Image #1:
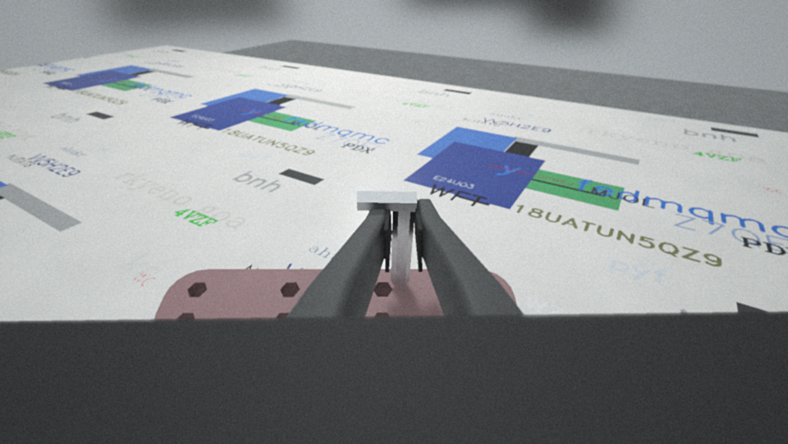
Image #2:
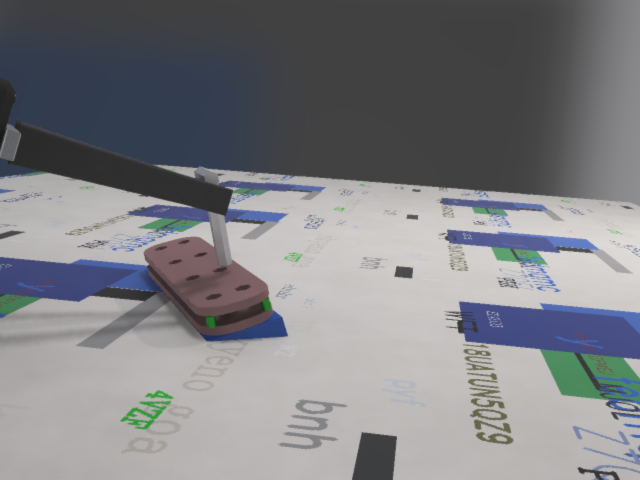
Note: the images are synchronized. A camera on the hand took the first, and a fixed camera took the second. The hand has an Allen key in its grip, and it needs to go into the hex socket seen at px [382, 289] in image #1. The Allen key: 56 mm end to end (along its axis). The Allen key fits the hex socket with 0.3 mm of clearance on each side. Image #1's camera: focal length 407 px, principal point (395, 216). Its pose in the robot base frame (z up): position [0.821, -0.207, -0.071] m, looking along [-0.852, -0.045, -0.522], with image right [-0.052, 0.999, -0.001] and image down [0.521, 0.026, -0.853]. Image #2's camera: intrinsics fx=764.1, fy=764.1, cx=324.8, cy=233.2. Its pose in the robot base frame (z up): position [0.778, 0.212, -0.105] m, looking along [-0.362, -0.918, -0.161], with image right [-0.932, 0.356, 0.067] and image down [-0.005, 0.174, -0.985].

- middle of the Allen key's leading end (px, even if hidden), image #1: (400, 281)
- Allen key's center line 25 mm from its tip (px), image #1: (401, 246)
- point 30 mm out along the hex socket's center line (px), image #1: (381, 250)
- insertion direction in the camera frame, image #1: [0.00, 0.69, 0.73]
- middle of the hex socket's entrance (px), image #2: (219, 269)
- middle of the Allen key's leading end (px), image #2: (225, 264)
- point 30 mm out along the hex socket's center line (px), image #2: (209, 221)
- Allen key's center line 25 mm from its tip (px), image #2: (217, 223)
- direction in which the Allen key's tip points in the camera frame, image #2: [0.13, 0.95, 0.27]
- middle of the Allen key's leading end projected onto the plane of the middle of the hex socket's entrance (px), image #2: (226, 272)
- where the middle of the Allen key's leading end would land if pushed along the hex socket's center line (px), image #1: (399, 286)
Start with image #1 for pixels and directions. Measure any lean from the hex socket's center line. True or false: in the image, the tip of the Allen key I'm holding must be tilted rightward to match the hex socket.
True
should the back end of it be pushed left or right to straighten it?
left
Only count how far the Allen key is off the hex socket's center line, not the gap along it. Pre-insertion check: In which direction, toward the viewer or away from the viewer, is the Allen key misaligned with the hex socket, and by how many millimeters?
Away from the viewer, 1.6 mm
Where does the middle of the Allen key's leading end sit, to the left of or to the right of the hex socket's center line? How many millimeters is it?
8.3 mm right
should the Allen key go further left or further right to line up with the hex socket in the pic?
further left
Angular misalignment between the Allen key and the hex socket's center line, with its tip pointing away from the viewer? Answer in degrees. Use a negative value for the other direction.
-1.8
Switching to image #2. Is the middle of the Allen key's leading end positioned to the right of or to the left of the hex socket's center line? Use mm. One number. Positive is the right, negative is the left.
3.6
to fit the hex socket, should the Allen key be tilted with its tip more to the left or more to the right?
right
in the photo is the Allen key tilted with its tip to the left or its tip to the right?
left
